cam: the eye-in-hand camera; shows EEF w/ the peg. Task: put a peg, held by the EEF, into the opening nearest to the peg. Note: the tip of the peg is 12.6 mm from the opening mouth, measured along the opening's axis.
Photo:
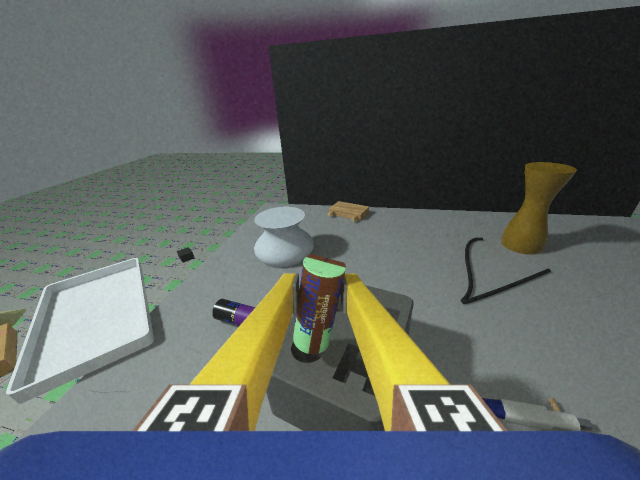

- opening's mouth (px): (308, 347)
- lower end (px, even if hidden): (311, 339)
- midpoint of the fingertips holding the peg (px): (320, 286)
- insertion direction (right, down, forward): [0.06, 0.86, 0.50]
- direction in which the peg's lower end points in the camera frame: [-0.14, 0.87, 0.47]
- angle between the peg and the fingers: 71.8°
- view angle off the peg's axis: 41.8°
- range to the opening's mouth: 19.0 cm
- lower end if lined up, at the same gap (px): (306, 334)
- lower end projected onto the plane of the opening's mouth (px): (312, 352)
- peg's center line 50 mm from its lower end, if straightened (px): (304, 275)
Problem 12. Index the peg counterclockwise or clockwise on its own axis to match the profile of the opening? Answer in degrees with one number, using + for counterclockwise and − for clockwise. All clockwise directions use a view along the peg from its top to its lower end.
-10.4
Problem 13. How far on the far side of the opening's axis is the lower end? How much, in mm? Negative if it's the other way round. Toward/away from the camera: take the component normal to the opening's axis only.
-4
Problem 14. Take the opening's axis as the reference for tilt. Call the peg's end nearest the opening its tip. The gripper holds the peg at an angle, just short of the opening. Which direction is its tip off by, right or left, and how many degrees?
Left, 11.6 degrees
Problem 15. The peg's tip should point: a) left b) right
b
